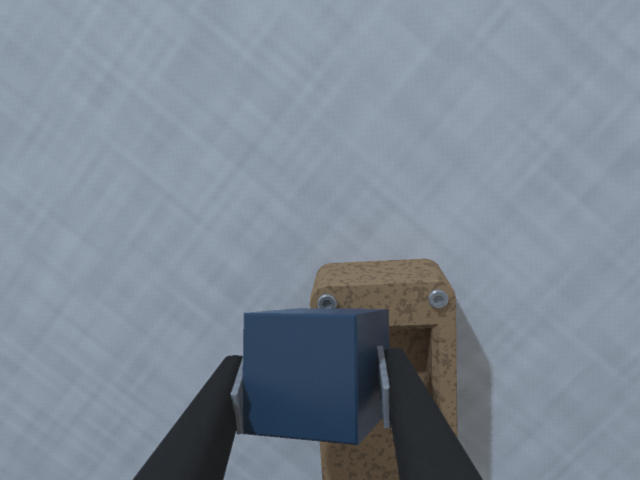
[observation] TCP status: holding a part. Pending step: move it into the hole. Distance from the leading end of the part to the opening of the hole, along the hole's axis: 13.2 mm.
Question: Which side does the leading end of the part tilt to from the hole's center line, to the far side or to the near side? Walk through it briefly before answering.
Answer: Leading end at (342, 356)
30 mm back along its center line: (306, 372)
If it were straight, that would be at (340, 413)
The difference has a component of 37.0 px to the near side
At about 4.03 px/mm, that's 37.0 / 4.03 = 9.2 mm
Its rear end leans asin(9.2 / 30) = 18° that way, so its leading end points to the far side
So: Far side

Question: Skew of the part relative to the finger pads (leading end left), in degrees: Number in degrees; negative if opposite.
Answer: -16

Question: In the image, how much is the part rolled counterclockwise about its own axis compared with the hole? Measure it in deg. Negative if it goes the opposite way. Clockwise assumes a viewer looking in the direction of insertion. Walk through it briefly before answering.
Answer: Across its leading end, its midline runs from (342, 310) to (343, 403)
Matched to the hole, that would run from (342, 310) to (343, 403)
So it's rolled about 0°
So: 0

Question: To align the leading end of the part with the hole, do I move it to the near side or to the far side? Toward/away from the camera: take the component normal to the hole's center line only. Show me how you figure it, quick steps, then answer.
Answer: Leading end at (342, 356), hole at (384, 377)
Gap along the axis ≈ 13.2 mm
Pushed straight in, it lands at (343, 338)
Its miss has a component of 40.3 px to the near side
Scale that way ≈ 2.99 px/mm
Offset = 40.3 / 2.99 = 13.5 mm
So: Far side

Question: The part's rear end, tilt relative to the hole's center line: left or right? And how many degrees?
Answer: Left, 14°

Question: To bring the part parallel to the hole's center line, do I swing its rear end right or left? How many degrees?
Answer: Right, 14°

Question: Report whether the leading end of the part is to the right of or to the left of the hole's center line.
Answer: Left

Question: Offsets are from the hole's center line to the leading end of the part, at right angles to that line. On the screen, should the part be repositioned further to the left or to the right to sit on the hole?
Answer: It should be repositioned further to the right.
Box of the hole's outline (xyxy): [334, 330, 434, 421]
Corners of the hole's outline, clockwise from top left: (334, 334), (432, 330), (434, 419), (339, 421)
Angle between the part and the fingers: 29°
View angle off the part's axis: 18°
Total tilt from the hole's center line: 23°
